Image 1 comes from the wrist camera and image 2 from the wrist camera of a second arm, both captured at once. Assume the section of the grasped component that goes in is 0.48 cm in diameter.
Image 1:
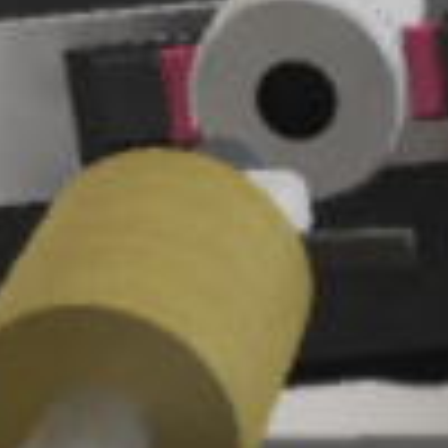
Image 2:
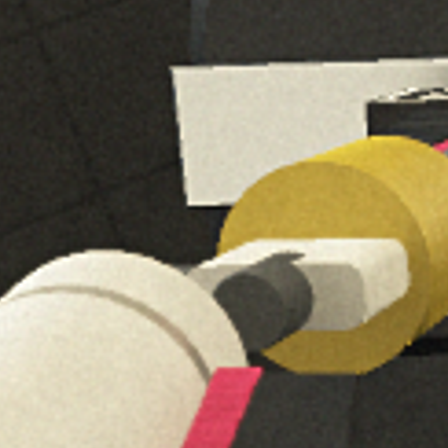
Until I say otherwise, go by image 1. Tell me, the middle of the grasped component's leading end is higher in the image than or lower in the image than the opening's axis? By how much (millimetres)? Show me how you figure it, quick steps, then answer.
Tip at (225, 174), opening at (296, 100)
Gap along the axis ≈ 13.8 mm
Pushed straight in, it lands at (248, 124)
Its miss has a component of 22.5 px toward the bottom of the picture
Scale that way ≈ 16.02 px/mm
Offset = 22.5 / 16.02 = 1.4 mm
Answer: lower, 1.4 mm
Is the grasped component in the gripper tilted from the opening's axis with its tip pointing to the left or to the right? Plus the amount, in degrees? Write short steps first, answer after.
Tip at (225, 174)
30 mm back along its center line: (114, 403)
If it were straight, that would be at (159, 322)
The difference has a component of 55.7 px to the left
At about 21.56 px/mm, that's 55.7 / 21.56 = 2.6 mm
Its rear end leans asin(2.6 / 30) = 5° that way, so its tip points to the right
Answer: right, 5°
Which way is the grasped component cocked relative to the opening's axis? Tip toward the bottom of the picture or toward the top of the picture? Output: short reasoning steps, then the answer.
Tip at (225, 174)
30 mm back along its center line: (114, 403)
If it were straight, that would be at (159, 322)
The difference has a component of 81.8 px toward the bottom of the picture
At about 20.44 px/mm, that's 81.8 / 20.44 = 4.0 mm
Its rear end leans asin(4.0 / 30) = 8° that way, so its tip points toward the top of the picture
Answer: up
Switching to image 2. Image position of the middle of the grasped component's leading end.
(247, 312)
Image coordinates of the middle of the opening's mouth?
(121, 374)
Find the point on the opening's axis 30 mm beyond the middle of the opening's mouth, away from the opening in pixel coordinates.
(253, 219)
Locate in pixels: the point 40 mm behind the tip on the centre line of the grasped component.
(420, 217)
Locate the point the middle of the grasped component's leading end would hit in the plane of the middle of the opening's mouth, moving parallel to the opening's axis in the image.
(185, 395)
